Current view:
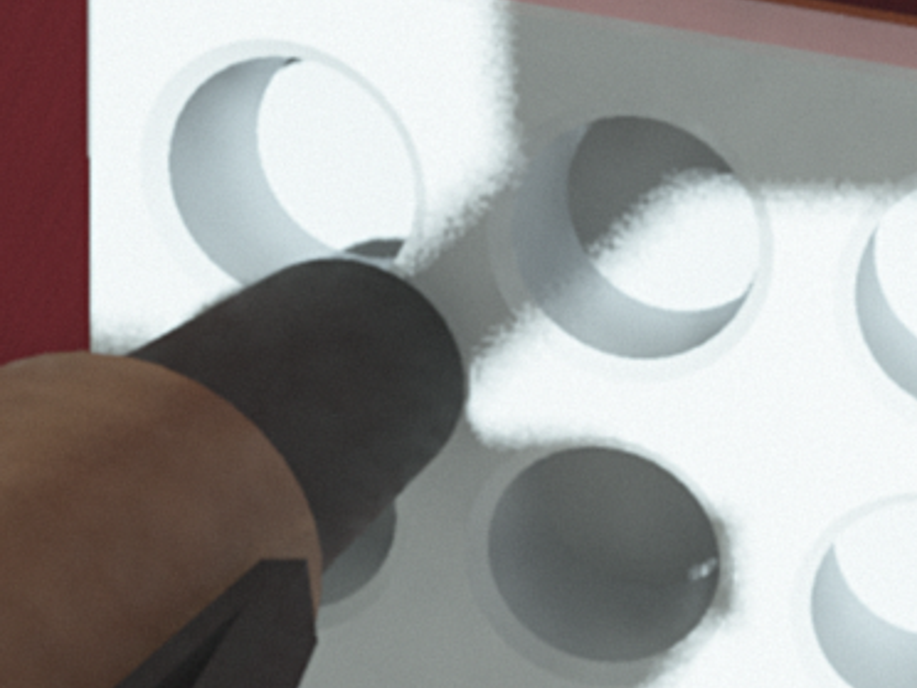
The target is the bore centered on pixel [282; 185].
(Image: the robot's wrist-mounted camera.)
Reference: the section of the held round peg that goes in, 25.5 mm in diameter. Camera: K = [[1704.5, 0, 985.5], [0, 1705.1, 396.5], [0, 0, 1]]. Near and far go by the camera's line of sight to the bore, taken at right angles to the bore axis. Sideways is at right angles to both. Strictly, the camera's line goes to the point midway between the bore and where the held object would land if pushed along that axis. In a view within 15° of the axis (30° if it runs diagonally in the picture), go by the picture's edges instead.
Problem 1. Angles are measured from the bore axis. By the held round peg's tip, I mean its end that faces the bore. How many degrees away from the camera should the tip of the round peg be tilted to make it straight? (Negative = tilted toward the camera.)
-2°
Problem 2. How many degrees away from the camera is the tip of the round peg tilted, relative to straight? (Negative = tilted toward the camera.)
2°
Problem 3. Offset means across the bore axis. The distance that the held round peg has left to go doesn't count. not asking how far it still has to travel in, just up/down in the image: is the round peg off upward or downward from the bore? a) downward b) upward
a
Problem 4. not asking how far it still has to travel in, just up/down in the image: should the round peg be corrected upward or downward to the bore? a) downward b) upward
b
